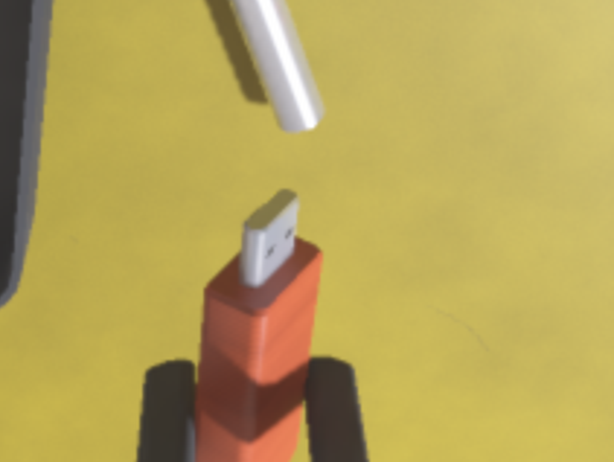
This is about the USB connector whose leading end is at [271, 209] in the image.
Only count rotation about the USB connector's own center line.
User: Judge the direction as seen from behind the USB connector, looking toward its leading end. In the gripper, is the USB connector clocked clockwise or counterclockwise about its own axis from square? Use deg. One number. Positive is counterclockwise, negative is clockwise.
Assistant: +31.9
